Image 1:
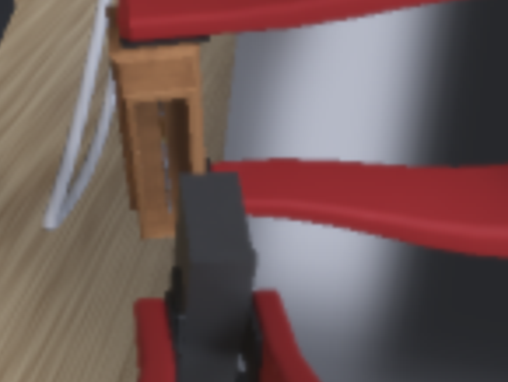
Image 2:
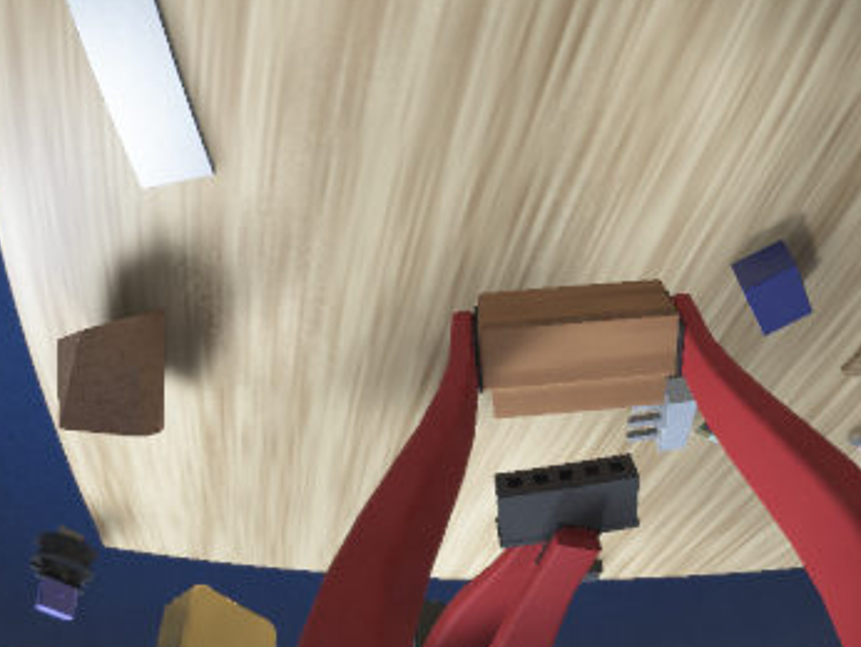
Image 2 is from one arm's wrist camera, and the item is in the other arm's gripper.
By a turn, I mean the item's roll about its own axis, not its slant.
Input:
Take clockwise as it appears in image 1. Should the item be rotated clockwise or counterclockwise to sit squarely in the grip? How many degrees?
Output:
Counterclockwise, 2°

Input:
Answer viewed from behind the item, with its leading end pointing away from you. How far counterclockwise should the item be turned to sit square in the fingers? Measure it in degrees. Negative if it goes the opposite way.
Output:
2

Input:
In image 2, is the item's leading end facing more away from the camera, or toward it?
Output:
Toward

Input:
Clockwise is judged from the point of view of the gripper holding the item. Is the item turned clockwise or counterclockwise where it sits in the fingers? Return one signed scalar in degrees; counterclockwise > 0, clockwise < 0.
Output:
-2

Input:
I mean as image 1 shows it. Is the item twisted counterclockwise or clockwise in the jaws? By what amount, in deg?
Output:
Clockwise, 2°
